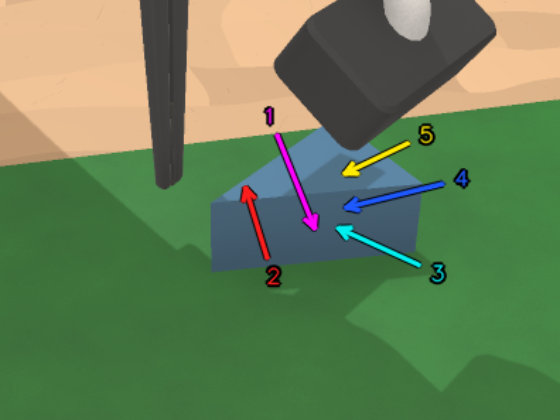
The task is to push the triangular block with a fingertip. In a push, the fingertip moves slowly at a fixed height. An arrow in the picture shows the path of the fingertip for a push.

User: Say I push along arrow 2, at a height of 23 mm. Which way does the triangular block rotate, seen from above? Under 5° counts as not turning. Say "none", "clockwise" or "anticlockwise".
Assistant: clockwise
